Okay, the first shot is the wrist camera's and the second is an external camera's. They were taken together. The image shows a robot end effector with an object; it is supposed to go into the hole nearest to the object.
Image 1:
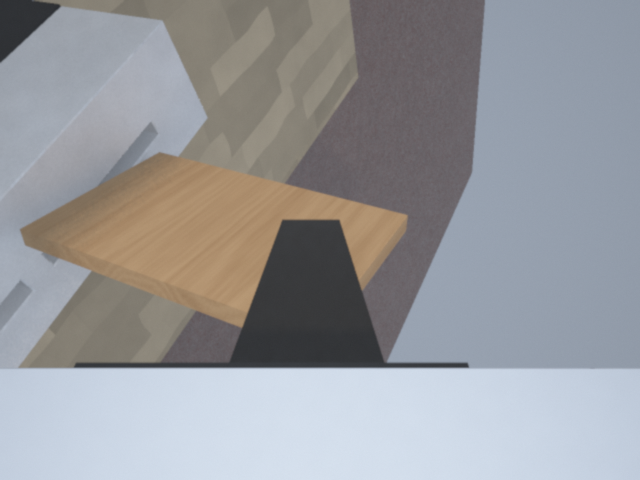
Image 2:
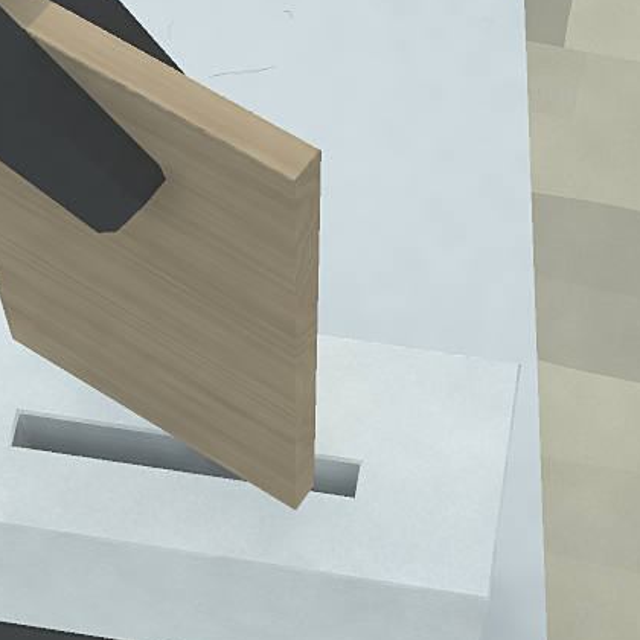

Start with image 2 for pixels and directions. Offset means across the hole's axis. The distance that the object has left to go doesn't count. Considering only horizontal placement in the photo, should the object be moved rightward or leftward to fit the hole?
It should be moved rightward.

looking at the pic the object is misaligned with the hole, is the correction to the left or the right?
to the right

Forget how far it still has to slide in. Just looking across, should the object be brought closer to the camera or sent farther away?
closer

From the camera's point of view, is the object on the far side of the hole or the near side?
The far side

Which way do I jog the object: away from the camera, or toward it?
toward

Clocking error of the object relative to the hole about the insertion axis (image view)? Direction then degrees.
CW 24 deg

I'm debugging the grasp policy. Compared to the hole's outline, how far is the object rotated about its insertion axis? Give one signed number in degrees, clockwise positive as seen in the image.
24°
